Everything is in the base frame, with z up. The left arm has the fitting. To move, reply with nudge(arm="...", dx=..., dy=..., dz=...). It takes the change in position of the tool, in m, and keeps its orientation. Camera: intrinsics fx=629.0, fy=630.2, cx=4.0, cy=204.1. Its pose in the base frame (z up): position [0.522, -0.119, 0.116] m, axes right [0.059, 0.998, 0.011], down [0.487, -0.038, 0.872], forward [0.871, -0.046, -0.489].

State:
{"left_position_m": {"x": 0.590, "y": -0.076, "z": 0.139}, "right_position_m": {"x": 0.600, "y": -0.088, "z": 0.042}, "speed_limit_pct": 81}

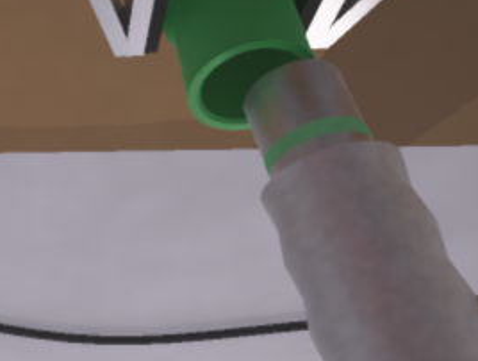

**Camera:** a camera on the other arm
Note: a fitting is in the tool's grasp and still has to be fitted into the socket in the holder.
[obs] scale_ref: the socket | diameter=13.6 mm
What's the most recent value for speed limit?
81%
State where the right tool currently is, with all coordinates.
{"x": 0.600, "y": -0.088, "z": 0.042}
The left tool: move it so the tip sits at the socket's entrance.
nudge(arm="left", dx=0.001, dy=-0.004, dz=-0.002)
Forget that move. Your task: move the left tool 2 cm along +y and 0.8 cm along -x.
nudge(arm="left", dx=-0.008, dy=0.020, dz=0.000)
